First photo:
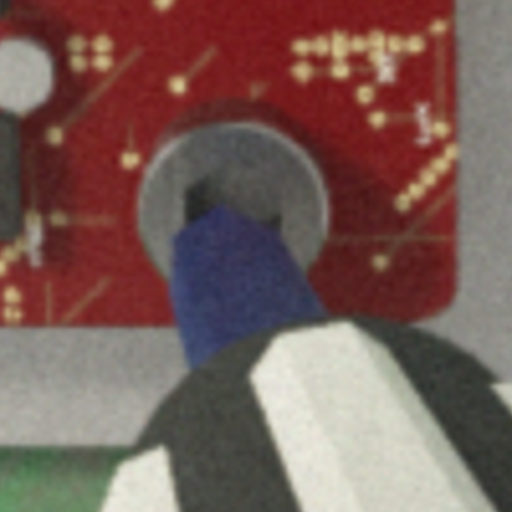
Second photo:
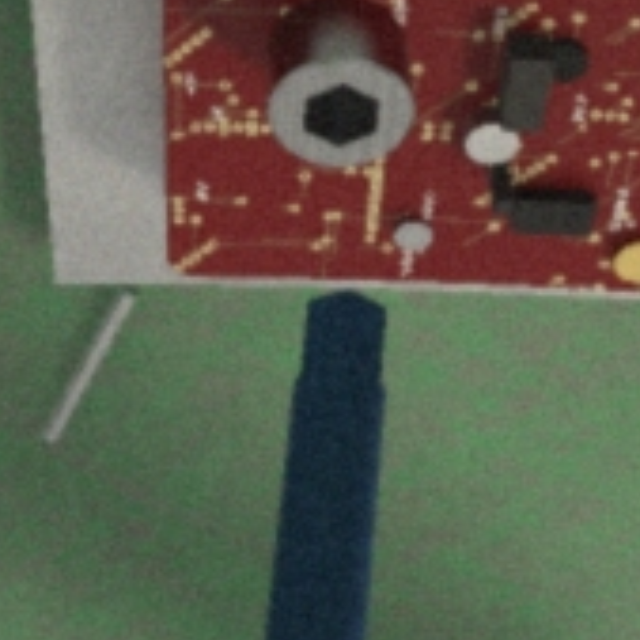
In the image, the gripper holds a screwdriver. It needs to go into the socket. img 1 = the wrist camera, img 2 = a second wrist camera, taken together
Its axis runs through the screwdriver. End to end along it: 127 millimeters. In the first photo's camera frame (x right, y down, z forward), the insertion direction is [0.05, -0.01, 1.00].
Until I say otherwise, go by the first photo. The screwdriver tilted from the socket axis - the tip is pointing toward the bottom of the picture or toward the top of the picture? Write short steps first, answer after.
Tip at (225, 263)
50 mm back along its center line: (295, 430)
If it were straight, that would be at (199, 499)
The difference has a component of 66.9 px toward the top of the picture
At about 17.63 px/mm, that's 66.9 / 17.63 = 3.8 mm
Its back end leans asin(3.8 / 50) = 4° that way, so its tip points toward the bottom of the picture
Final answer: down
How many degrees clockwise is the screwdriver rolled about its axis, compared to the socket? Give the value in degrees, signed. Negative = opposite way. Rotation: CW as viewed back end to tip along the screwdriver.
-1
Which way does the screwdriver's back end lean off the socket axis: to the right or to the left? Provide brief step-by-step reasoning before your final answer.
Tip at (225, 263)
50 mm back along its center line: (295, 430)
If it were straight, that would be at (199, 499)
The difference has a component of 95.0 px to the right
At about 19.03 px/mm, that's 95.0 / 19.03 = 5.0 mm
Its back end leans asin(5.0 / 50) = 6° that way, so its tip points to the left
Final answer: right
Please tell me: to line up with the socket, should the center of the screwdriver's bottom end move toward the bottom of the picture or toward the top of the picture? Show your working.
Tip at (225, 263), socket at (232, 215)
Gap along the axis ≈ 27.6 mm
Pushed straight in, it lands at (233, 181)
Its miss has a component of 34.0 px toward the top of the picture
Scale that way ≈ 11.42 px/mm
Offset = 34.0 / 11.42 = 3.0 mm
Final answer: down
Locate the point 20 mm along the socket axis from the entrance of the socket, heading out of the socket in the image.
(226, 275)
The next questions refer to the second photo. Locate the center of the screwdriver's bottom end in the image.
(346, 313)
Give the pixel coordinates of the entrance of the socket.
(341, 115)
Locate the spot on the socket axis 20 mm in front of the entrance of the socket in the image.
(348, 240)
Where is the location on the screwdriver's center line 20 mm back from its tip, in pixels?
(331, 475)
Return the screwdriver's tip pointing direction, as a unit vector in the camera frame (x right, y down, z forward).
[0.11, -0.90, 0.41]
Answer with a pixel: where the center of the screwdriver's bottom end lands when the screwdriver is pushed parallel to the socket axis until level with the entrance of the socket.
(338, 135)
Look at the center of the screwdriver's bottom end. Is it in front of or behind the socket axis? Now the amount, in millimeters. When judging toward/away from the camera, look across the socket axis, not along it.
2.9 mm behind
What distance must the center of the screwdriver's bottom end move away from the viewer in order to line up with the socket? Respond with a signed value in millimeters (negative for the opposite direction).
-2.9
